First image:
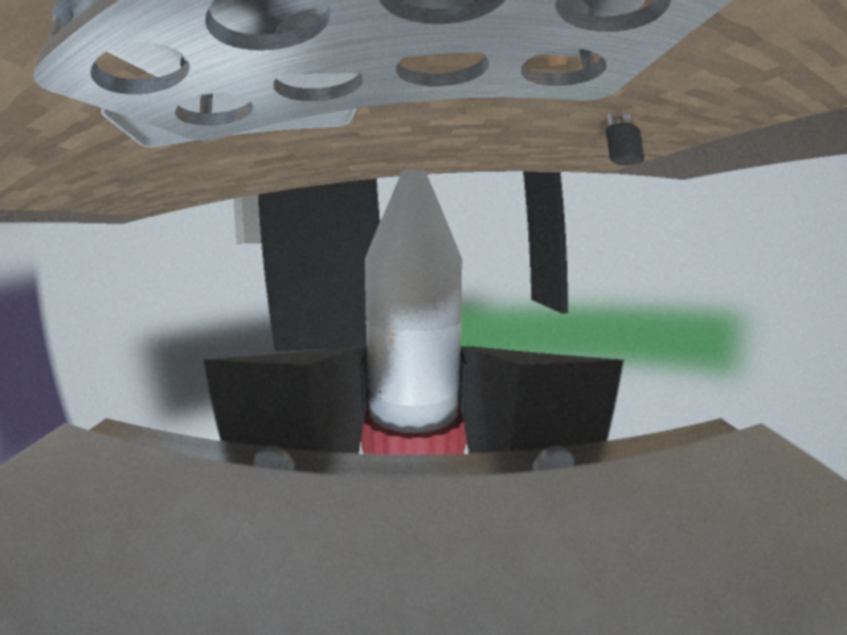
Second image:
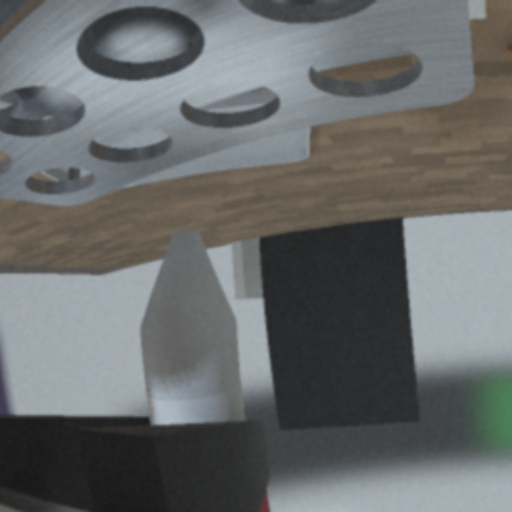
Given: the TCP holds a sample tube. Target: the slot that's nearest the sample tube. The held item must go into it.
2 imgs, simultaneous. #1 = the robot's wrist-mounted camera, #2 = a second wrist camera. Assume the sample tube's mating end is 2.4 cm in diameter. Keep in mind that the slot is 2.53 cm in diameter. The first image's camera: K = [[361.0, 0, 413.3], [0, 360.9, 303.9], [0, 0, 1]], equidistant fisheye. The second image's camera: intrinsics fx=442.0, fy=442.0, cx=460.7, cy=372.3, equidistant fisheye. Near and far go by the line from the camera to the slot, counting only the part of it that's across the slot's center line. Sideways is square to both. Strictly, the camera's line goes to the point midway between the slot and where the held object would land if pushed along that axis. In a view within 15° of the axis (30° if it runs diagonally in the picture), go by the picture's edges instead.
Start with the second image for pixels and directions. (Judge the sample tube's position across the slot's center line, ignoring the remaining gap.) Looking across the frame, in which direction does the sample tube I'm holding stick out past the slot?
To the left.
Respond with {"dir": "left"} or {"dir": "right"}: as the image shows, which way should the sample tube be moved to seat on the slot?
{"dir": "right"}
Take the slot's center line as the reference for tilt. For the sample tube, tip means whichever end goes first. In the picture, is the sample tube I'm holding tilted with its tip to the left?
No
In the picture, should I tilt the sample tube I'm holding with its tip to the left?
Yes
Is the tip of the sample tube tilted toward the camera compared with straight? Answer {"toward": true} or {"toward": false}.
{"toward": true}
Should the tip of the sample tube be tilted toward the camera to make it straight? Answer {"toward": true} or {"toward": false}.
{"toward": false}
